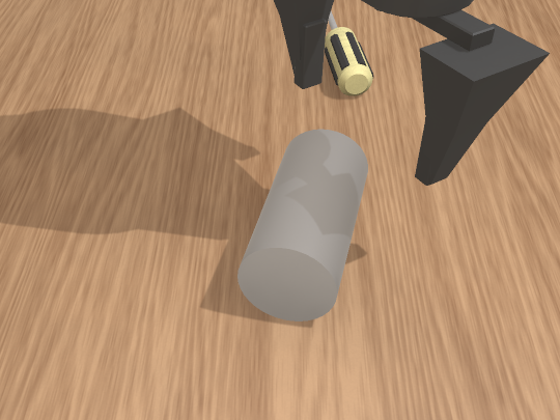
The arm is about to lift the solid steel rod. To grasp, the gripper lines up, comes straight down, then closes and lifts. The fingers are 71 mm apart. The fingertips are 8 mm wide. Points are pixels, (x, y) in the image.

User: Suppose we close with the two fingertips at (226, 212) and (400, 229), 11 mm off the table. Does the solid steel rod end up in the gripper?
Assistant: Yes
